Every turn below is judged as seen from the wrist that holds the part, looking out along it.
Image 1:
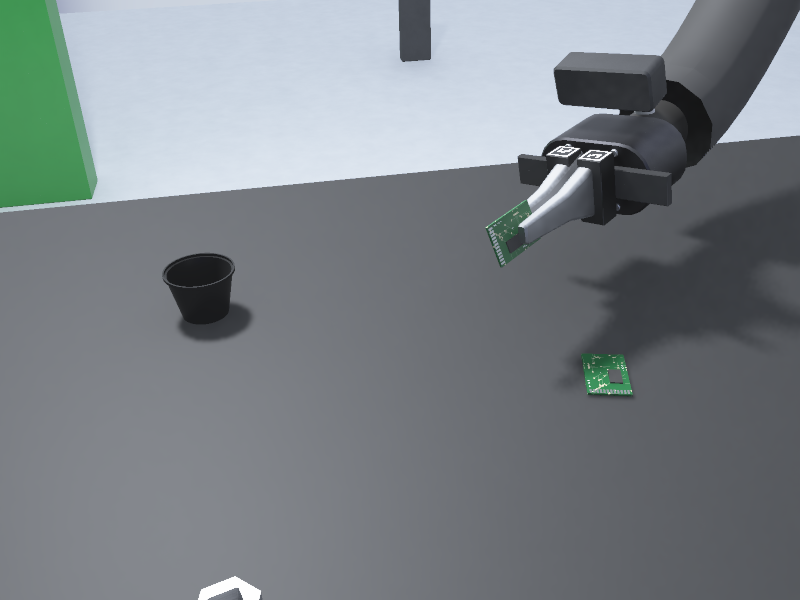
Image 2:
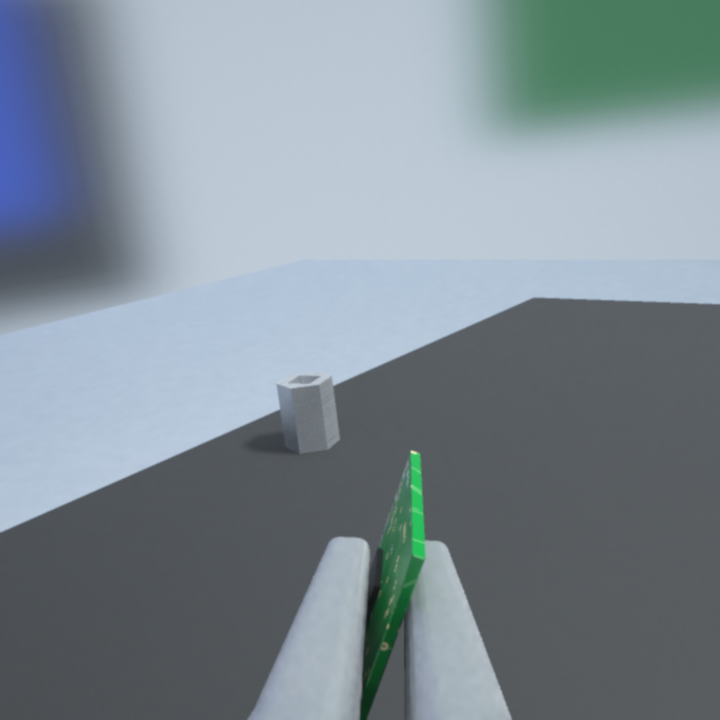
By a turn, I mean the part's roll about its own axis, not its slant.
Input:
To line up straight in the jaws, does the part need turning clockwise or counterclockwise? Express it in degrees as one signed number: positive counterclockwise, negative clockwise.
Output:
16

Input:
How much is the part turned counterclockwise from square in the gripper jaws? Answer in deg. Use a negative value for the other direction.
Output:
-16

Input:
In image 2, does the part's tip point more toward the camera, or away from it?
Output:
Away
